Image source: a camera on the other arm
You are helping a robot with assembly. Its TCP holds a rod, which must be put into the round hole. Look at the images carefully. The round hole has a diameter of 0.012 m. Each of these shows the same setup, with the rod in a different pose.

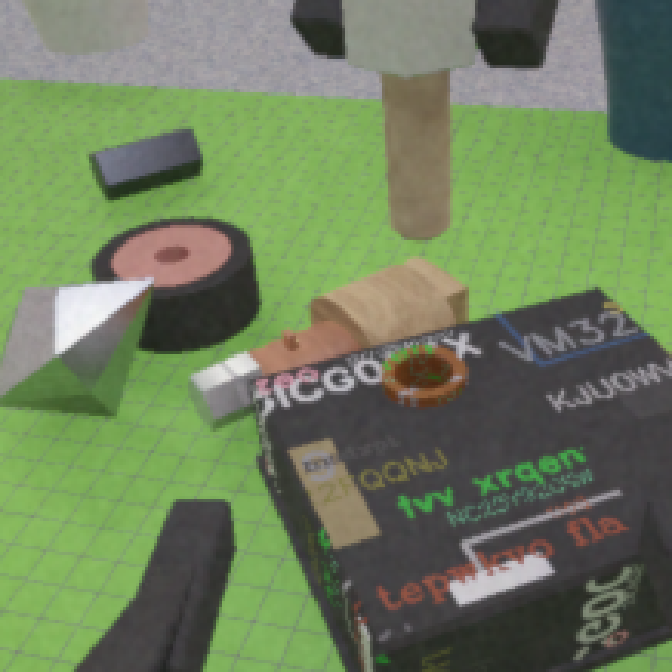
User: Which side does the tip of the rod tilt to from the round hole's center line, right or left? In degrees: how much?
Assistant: 0°
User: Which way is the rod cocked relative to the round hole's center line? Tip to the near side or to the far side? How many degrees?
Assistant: 0°

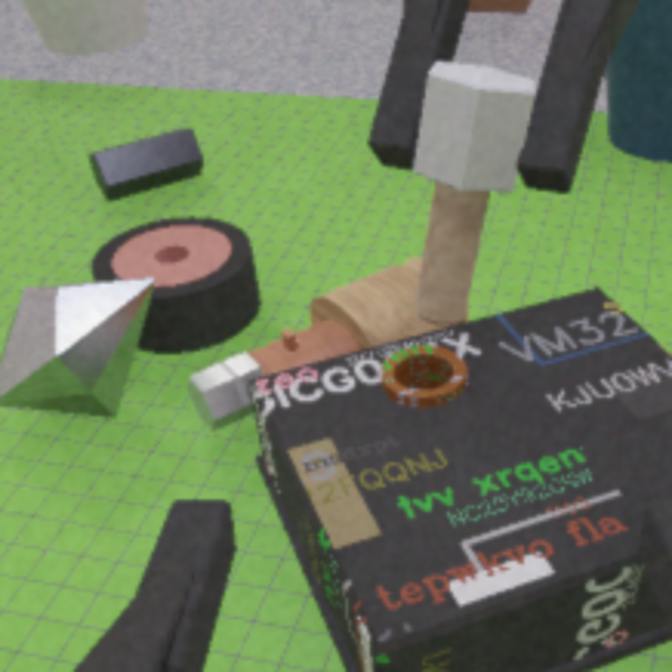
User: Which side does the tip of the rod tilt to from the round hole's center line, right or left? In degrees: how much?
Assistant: left, 11°
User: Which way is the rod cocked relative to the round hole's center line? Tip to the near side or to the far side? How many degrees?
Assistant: near side, 10°

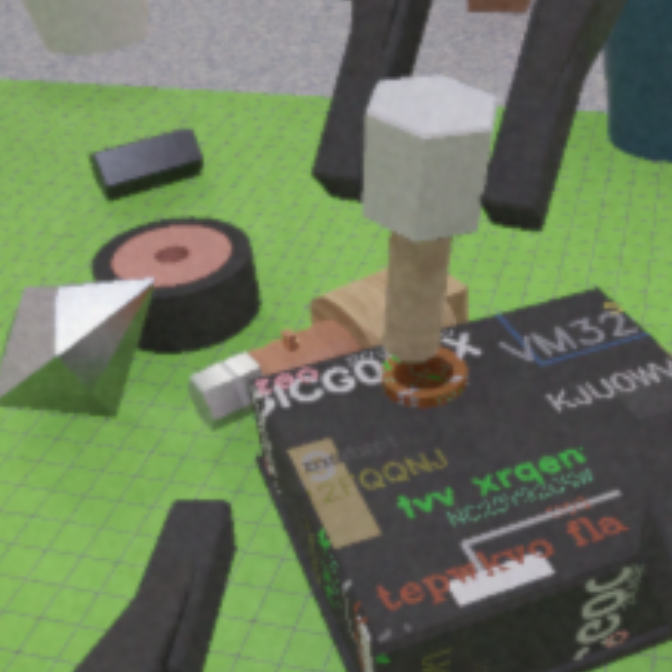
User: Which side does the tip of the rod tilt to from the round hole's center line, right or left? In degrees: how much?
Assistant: left, 6°
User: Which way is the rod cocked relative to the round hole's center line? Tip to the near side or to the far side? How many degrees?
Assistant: far side, 3°
